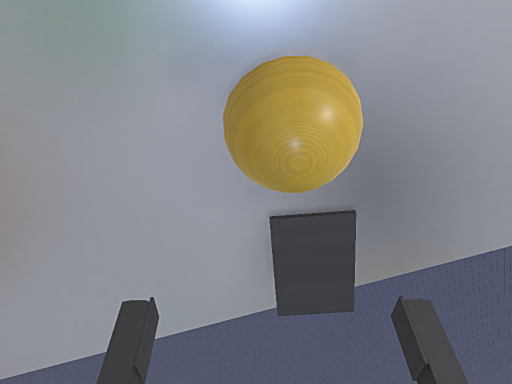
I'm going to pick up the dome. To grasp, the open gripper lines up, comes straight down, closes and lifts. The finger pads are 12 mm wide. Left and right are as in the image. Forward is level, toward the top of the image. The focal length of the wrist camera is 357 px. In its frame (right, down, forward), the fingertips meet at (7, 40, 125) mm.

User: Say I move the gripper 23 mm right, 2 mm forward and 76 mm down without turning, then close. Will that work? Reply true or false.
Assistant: false

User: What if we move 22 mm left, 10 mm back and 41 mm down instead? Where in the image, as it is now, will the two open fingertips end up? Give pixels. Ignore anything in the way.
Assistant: (129, 240) and (312, 240)

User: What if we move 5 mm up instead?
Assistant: (153, 320) and (399, 319)

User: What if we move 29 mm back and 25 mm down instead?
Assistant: (179, 295) and (361, 294)

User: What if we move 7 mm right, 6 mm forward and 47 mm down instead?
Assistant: (190, 203) and (378, 204)
